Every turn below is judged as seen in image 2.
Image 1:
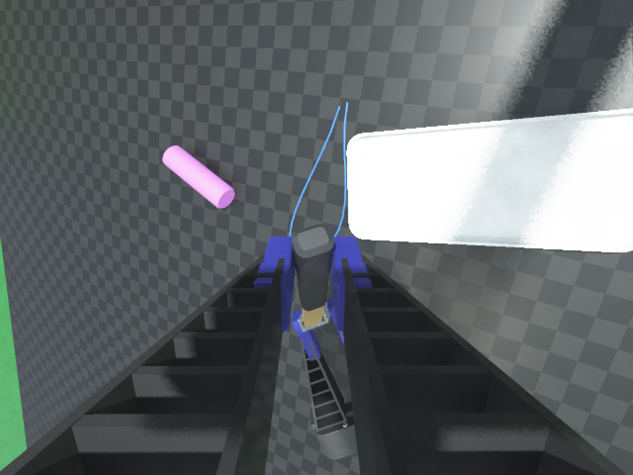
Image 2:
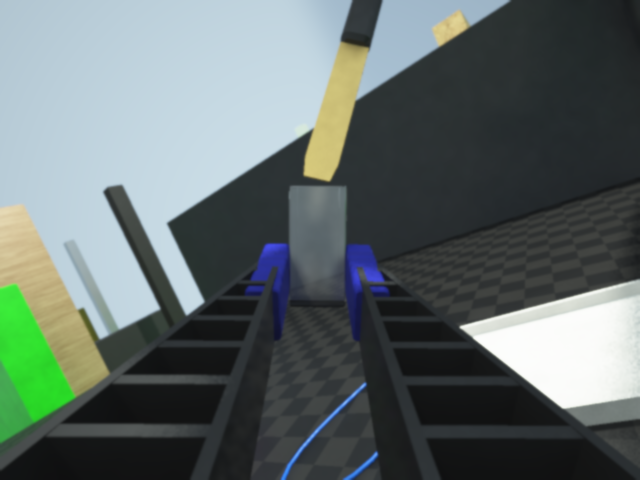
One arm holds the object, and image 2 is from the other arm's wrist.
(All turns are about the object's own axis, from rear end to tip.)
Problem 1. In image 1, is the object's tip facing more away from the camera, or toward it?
Away

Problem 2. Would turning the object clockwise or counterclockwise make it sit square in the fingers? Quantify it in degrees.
19° counterclockwise

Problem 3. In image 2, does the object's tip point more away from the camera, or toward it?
Toward
